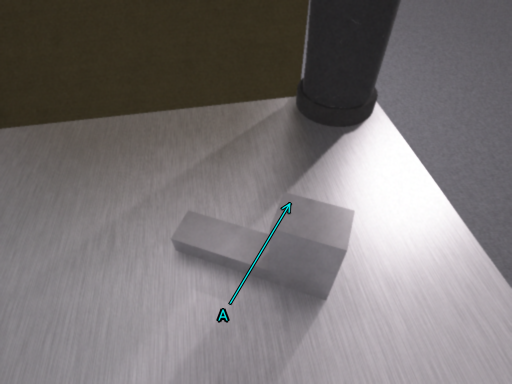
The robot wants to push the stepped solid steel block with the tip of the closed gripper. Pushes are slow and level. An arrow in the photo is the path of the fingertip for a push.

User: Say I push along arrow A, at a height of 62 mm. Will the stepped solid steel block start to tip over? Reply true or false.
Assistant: true
